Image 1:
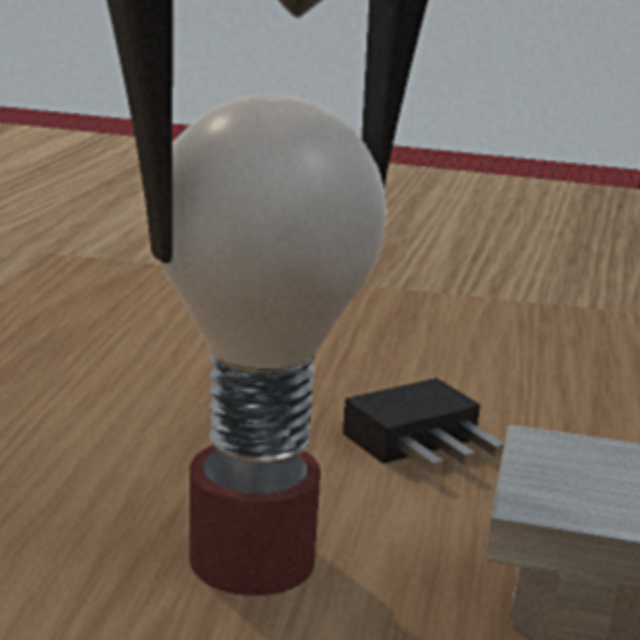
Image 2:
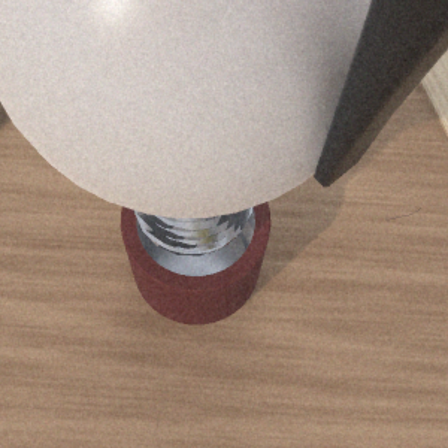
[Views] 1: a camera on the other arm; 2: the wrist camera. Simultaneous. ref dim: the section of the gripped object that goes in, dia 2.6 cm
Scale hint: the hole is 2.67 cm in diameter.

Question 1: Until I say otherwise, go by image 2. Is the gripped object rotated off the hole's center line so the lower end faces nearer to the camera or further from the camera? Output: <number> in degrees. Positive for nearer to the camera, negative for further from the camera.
0
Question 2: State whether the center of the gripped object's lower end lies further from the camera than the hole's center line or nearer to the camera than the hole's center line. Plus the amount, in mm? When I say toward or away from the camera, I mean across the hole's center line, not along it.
further, 0.9 mm
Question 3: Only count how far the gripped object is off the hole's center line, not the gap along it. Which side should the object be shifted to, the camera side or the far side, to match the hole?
The camera side, 0.9 mm.
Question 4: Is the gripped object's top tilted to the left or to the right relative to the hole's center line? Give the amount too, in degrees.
0°
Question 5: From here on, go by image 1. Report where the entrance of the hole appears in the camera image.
(255, 467)
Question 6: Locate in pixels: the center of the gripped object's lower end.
(259, 441)
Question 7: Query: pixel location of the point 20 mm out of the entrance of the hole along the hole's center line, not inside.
(257, 397)
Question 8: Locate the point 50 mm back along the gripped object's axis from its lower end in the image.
(266, 251)
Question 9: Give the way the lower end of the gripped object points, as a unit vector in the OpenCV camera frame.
[-0.02, 0.88, 0.48]
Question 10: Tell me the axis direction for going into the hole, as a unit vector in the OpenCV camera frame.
[-0.02, 0.88, 0.48]
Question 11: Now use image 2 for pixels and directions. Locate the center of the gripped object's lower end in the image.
(192, 201)
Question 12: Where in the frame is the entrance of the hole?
(195, 219)
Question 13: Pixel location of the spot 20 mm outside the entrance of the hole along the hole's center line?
(195, 177)
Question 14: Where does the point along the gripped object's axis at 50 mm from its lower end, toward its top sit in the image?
(188, 44)
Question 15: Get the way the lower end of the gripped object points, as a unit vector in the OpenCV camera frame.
[-0.01, 0.20, 0.98]
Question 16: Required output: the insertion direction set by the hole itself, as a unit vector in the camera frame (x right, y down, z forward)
[-0.01, 0.20, 0.98]
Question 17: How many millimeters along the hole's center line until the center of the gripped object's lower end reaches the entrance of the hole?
7.3 mm
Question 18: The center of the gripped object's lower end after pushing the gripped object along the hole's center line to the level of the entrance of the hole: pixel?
(192, 215)
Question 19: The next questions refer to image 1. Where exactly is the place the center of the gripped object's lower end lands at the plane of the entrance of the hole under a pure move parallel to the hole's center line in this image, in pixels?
(259, 466)
